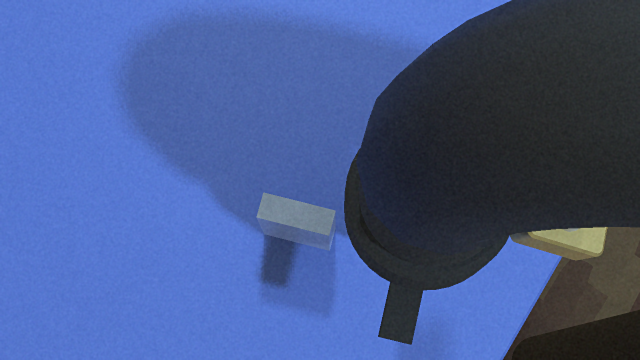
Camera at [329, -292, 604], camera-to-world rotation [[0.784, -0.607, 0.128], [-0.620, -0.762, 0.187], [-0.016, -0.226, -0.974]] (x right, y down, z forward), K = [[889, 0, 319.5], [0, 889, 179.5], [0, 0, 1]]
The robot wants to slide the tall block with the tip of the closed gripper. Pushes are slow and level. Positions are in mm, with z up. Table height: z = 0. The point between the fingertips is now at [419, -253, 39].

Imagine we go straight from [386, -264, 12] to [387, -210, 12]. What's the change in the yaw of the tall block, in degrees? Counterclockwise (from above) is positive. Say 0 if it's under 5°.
10
